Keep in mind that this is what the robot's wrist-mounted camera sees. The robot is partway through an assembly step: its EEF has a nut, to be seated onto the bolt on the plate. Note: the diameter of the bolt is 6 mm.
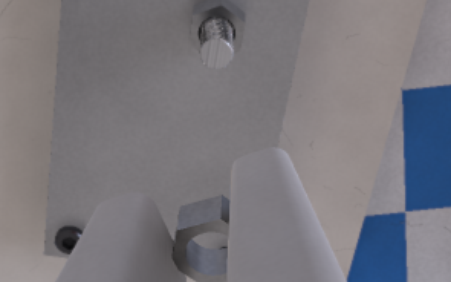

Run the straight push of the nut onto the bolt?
No. Swing the nut's rear end 3.1 degrees to the near side, pivoting on its leading end. Move the nut 1 mm to the far side. Then slide it straight on.
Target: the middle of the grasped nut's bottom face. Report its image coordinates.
(214, 228)
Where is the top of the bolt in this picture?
(216, 54)
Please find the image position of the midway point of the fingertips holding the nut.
(207, 220)
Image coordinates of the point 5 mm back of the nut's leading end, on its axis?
(212, 253)
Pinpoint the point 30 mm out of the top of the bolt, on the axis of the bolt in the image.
(214, 140)
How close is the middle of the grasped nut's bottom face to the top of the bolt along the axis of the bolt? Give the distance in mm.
54 mm
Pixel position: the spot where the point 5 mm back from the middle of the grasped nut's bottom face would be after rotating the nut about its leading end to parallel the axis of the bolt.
(214, 252)
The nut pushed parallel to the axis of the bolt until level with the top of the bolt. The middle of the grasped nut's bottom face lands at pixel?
(218, 46)
